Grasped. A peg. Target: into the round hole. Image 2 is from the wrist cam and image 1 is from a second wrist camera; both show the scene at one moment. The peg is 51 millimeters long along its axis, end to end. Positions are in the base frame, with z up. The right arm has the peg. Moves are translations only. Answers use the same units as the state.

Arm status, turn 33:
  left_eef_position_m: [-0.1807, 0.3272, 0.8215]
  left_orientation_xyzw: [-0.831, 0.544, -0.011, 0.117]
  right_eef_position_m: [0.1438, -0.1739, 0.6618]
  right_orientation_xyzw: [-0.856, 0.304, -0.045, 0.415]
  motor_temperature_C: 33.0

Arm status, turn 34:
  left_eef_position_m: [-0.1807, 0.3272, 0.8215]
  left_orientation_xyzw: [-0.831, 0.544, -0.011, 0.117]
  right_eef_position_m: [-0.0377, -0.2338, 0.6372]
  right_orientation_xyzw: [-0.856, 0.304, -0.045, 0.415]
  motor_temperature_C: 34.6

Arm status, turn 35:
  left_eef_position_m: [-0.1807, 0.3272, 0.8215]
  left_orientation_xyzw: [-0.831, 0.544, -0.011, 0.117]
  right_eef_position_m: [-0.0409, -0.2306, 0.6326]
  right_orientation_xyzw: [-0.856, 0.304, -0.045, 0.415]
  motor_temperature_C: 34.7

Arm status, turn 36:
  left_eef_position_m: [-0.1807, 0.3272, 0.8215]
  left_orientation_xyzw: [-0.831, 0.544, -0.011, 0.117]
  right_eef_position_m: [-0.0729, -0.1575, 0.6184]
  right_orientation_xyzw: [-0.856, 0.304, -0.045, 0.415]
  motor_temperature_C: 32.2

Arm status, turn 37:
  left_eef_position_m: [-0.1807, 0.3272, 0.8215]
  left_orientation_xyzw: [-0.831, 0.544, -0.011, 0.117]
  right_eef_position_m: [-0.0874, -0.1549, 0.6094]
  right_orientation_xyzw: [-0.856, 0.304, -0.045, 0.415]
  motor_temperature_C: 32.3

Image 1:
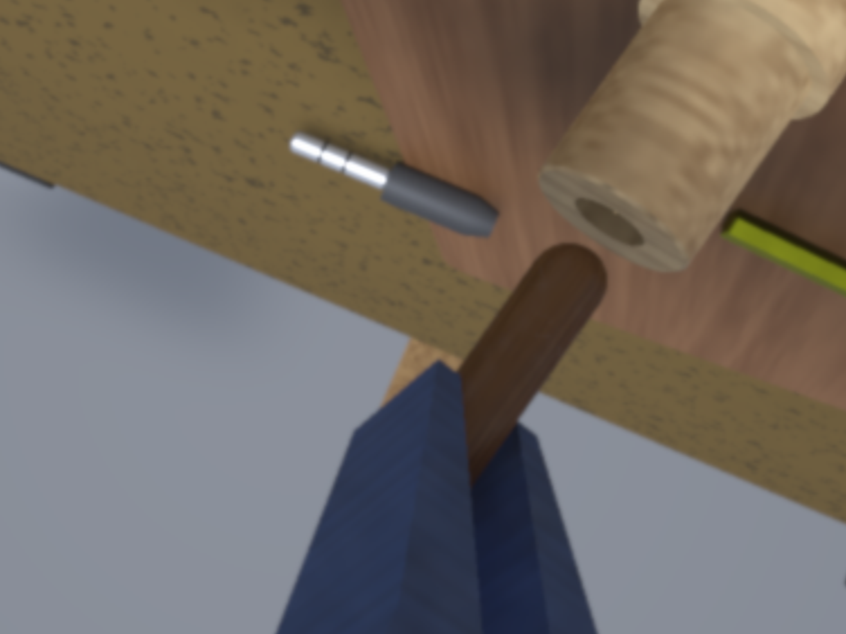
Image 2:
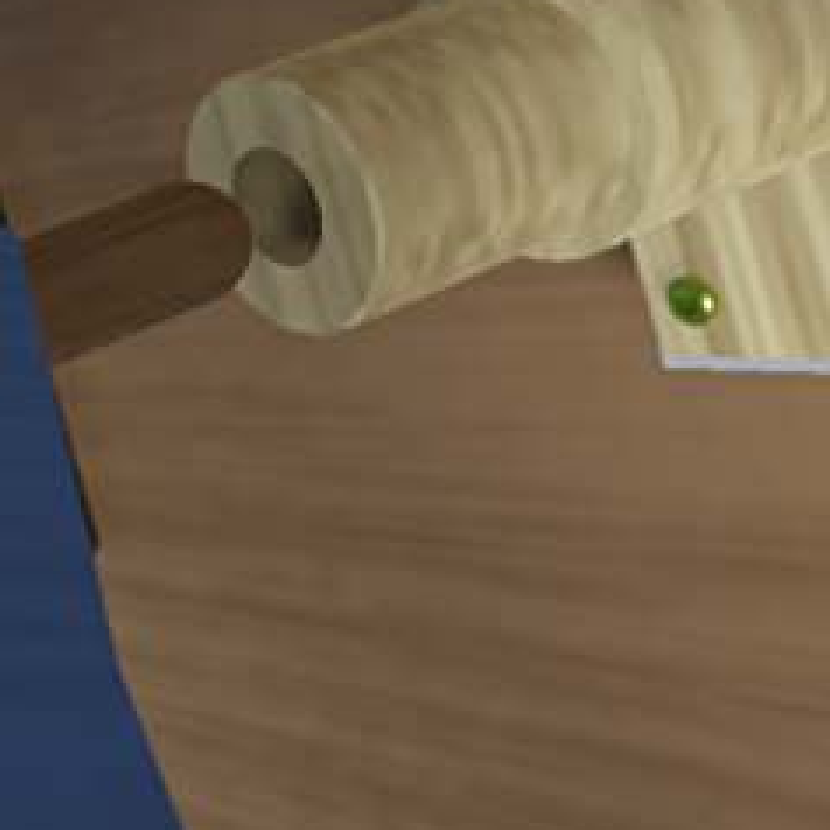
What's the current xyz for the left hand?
[-0.1807, 0.3272, 0.8215]
